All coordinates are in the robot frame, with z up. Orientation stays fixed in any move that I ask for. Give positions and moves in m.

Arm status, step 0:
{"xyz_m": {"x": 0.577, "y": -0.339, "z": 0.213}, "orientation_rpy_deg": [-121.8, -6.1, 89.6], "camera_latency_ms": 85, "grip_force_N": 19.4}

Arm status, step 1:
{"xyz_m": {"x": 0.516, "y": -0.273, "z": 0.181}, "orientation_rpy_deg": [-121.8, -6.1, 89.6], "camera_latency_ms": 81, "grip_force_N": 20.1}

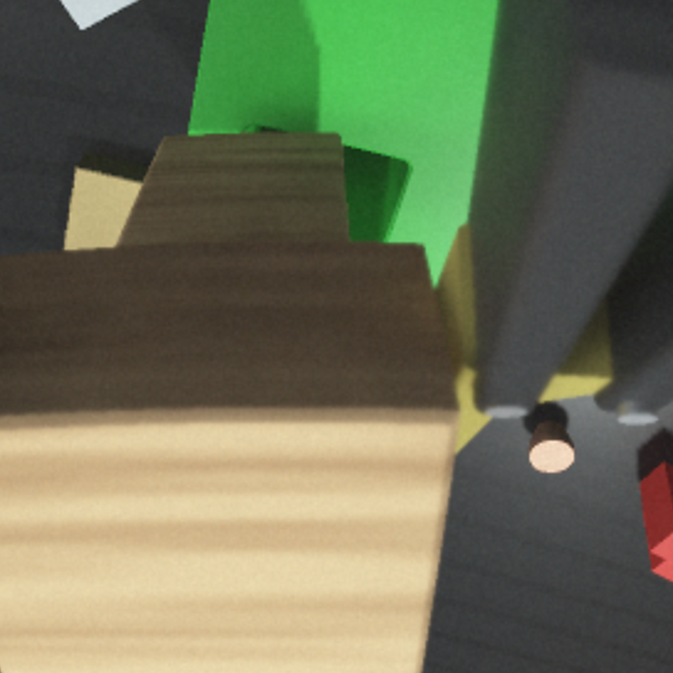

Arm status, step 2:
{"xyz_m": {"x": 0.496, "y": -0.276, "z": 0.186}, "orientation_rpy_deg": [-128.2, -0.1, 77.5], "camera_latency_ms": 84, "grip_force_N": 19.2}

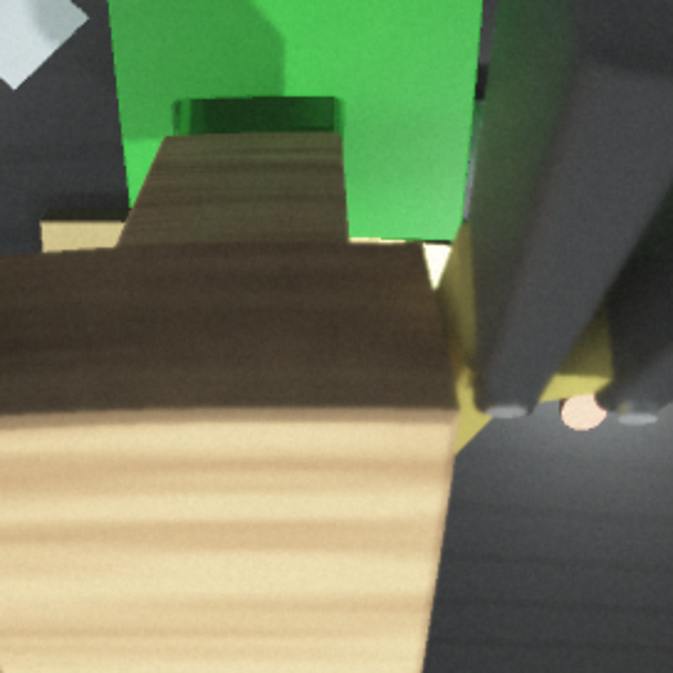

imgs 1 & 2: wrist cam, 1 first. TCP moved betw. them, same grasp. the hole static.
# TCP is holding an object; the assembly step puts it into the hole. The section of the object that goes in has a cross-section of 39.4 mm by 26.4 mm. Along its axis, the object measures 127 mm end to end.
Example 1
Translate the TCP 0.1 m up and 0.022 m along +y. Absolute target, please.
{"x": 0.496, "y": -0.254, "z": 0.286}
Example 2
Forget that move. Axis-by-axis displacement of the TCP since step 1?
{"x": -0.020, "y": -0.003, "z": 0.005}
